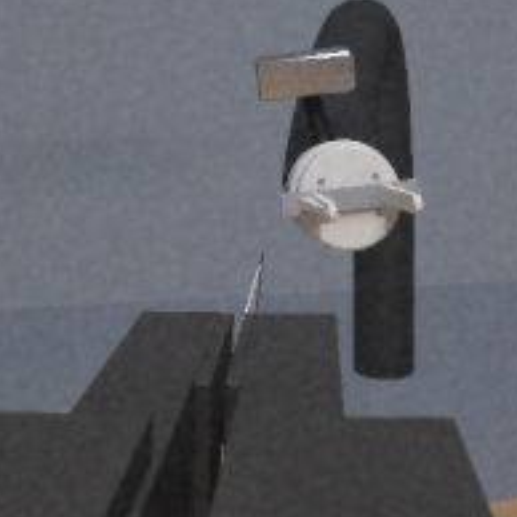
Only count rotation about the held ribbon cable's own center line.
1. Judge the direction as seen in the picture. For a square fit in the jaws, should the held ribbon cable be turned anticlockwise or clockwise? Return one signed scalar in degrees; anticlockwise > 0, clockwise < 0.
5
